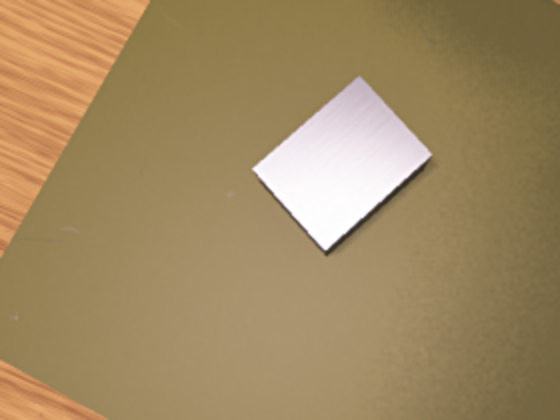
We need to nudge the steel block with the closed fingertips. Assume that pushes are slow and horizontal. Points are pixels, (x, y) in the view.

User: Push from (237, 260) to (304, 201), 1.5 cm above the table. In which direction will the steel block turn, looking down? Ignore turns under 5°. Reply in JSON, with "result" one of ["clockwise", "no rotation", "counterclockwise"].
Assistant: {"result": "no rotation"}
